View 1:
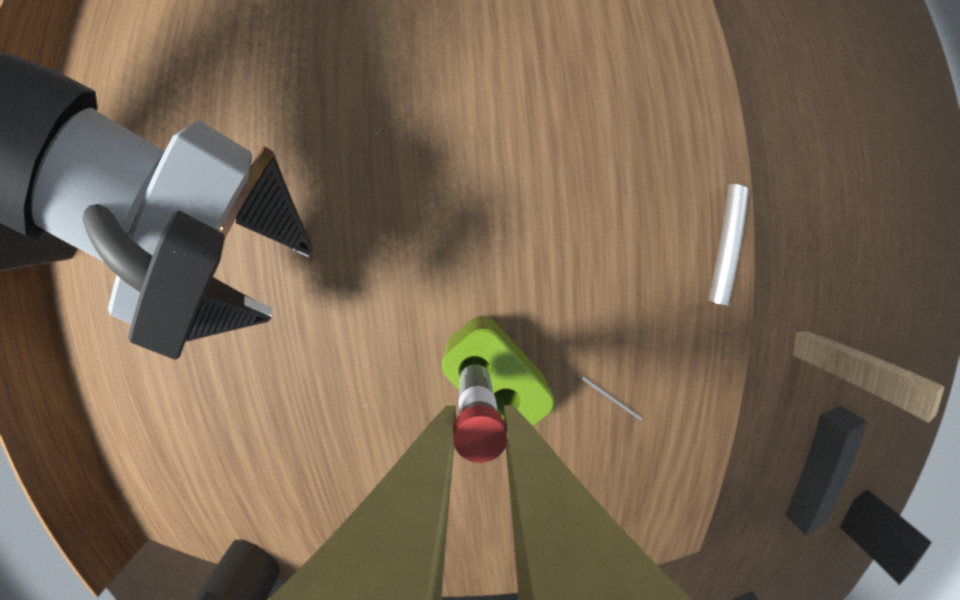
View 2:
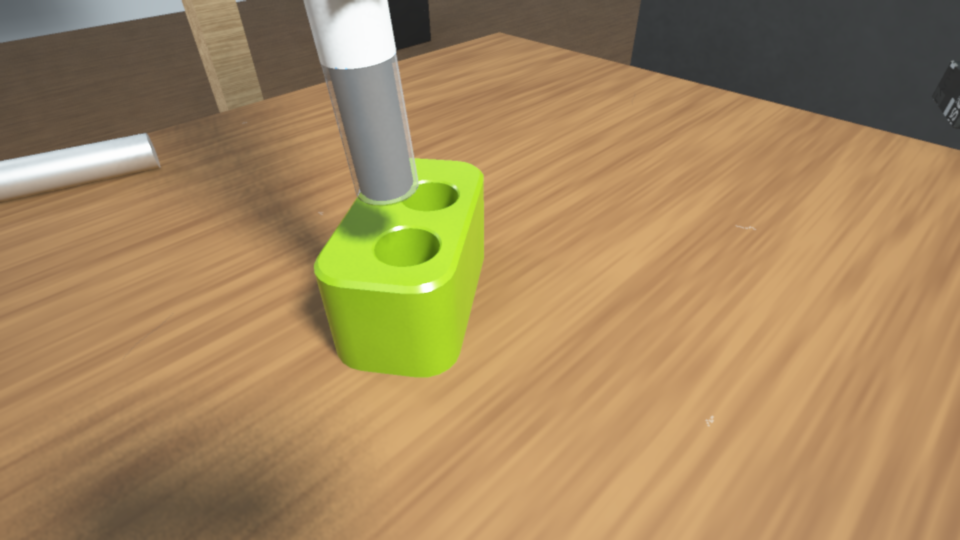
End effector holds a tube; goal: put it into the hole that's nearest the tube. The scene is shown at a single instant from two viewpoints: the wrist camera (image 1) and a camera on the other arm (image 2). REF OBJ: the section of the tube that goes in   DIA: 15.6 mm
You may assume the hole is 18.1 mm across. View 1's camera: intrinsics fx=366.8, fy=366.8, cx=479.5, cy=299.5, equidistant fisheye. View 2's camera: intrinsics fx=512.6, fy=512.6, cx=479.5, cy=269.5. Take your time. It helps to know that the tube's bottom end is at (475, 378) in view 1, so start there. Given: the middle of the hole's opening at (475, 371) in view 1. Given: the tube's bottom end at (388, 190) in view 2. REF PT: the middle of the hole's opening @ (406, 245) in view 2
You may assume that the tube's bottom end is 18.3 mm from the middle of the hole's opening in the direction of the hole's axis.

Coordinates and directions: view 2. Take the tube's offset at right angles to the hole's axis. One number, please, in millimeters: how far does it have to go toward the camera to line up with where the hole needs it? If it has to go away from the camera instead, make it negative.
-1.4 mm
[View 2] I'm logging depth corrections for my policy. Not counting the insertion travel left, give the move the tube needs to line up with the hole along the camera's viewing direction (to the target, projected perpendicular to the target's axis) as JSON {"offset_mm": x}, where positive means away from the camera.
{"offset_mm": 1.4}
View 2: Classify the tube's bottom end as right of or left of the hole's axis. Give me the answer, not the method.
left
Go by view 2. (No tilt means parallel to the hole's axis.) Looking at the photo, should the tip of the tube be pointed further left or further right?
It should be pointed further left.
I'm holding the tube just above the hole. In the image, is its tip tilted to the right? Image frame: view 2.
Yes
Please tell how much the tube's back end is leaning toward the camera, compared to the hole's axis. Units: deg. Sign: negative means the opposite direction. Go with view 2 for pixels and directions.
0
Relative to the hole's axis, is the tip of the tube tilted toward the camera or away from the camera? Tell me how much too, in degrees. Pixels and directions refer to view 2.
0°
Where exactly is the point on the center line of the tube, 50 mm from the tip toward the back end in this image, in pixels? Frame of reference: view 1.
(478, 420)
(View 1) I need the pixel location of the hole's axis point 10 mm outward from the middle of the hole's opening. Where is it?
(475, 378)
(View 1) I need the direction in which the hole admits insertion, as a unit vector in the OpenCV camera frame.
[-0.02, -0.18, 0.98]
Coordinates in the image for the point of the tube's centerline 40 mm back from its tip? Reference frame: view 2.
(349, 17)
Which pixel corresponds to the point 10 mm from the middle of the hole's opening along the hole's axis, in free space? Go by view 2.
(403, 214)
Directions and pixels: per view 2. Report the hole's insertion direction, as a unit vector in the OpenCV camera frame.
[0.01, 0.78, 0.63]
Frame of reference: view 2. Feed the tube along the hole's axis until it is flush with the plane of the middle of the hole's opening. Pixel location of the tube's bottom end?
(396, 249)
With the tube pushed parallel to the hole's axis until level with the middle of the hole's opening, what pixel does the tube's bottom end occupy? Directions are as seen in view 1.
(475, 365)
